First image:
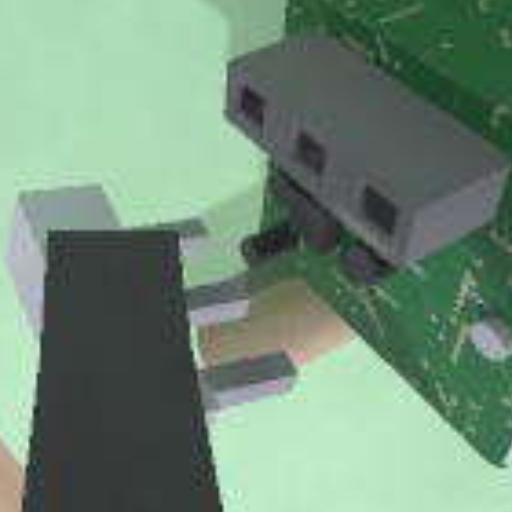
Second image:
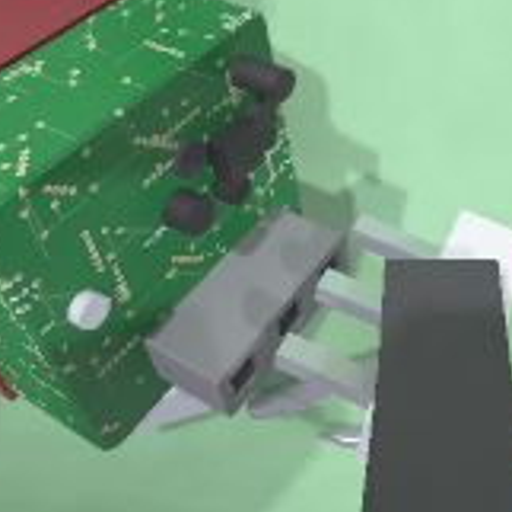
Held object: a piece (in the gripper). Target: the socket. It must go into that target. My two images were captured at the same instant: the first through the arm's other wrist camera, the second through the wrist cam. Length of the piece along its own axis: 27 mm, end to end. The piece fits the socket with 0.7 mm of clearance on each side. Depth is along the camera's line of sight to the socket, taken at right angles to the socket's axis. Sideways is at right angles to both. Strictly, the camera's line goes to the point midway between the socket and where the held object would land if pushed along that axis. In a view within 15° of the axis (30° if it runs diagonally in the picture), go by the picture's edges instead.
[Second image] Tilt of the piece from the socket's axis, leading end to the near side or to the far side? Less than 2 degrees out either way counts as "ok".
Near side

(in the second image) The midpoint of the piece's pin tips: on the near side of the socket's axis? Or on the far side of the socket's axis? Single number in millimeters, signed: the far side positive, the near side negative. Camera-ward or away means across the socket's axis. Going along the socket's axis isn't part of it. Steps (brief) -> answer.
The second image: leading end at (321, 283), socket at (291, 320)
The first image: leading end at (241, 297), socket at (307, 156)
Let g be the gap along the axis, d the offset away from the second image's camera, and s the offset downward in the second image
s ≈ -7.0 mm
In the second image it looks 1.5 mm out along the axis: 0.89 g + 0.45 d + 0.01 s = 1.5
In the first image it looks 13.6 mm across the axis (down is positive): -0.92 d + 0.38 s = 13.6
Solving: g = 10.7 mm, d = -17.7 mm
Final answer: -17.7

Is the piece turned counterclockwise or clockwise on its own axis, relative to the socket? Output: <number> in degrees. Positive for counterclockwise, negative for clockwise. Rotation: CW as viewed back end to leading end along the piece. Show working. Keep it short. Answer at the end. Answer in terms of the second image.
Across its leading end, its midline runs from (275, 360) to (359, 220)
Matched to the socket, that would run from (275, 362) to (360, 217)
So it's rolled about 3° clockwise
Final answer: -3
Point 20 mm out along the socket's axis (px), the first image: (178, 213)
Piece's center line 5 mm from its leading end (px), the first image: (209, 304)
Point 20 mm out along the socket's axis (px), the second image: (390, 370)
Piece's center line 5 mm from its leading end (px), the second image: (351, 297)
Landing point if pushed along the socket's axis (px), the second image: (265, 257)
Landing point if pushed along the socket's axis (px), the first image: (302, 266)

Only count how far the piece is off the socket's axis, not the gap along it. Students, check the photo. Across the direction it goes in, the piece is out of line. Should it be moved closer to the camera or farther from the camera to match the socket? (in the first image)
Closer
